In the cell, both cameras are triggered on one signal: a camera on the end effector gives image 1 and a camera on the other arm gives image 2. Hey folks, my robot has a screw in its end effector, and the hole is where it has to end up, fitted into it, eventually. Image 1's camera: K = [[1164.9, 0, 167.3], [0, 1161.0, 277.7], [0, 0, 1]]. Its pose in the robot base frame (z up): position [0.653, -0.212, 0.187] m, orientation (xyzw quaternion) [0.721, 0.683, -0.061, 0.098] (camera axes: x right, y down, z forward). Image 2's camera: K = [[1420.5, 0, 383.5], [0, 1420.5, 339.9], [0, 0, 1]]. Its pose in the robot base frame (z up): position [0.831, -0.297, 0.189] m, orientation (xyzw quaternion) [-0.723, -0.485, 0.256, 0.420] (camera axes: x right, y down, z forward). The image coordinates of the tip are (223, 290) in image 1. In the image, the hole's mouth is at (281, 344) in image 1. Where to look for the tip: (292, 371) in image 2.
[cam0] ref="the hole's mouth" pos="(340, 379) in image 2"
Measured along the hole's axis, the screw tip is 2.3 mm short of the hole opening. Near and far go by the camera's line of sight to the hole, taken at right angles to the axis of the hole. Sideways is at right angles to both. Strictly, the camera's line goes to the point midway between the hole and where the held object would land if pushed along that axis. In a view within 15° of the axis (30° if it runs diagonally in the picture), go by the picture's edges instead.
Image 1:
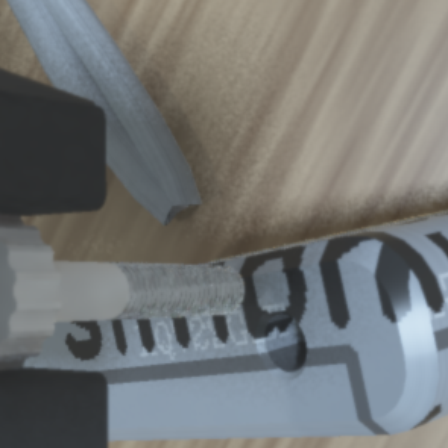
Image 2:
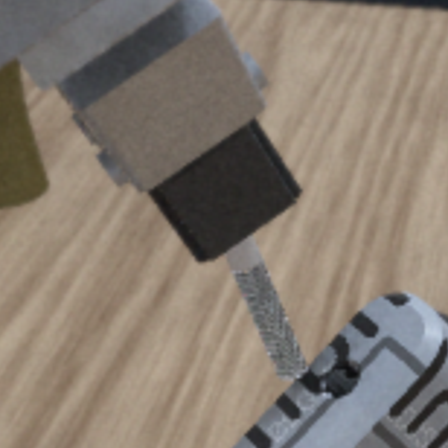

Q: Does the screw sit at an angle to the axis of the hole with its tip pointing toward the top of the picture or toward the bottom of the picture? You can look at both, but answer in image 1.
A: Down
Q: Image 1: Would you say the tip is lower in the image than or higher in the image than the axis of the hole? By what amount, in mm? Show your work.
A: Tip at (223, 290), hole at (281, 344)
Gap along the axis ≈ 2.3 mm
Pushed straight in, it lands at (240, 285)
Its miss has a component of 67.4 px toward the top of the picture
Scale that way ≈ 10.1 px/mm
Offset = 67.4 / 10.1 = 6.7 mm
Answer: 6.7 mm higher
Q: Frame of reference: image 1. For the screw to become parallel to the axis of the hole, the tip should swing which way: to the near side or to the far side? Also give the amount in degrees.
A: 21 degrees to the near side
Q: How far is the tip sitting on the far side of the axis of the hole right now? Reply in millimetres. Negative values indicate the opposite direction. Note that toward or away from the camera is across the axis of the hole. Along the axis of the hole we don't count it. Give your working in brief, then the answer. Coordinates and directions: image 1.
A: Image 1: tip at (223, 290), hole at (281, 344)
Image 2: tip at (292, 371), hole at (340, 379)
Let g be the gap along the axis, d the offset away from image 1's camera, and s the offset downward in image 1
s ≈ -6.7 mm
In image 1 it looks 3.8 mm out along the axis: 0.74 g + 0.67 d + 0.03 s = 3.8
In image 2 it looks 4.0 mm across the axis (down is positive): 1.0 d - 0.09 s = 4.0
Solving: g = 2.3 mm, d = 3.4 mm
Answer: +3.4
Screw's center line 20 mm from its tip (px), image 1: (107, 291)
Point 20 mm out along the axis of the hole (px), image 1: (117, 392)
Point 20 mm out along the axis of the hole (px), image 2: (265, 309)
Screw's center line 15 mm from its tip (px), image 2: (258, 291)
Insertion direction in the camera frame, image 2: [0.50, 0.51, 0.70]
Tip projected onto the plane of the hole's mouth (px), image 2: (300, 378)
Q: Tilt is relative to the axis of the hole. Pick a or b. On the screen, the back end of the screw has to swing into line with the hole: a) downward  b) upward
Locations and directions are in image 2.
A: a
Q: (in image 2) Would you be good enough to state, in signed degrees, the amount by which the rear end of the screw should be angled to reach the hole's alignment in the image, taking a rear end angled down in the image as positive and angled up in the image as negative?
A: +20°
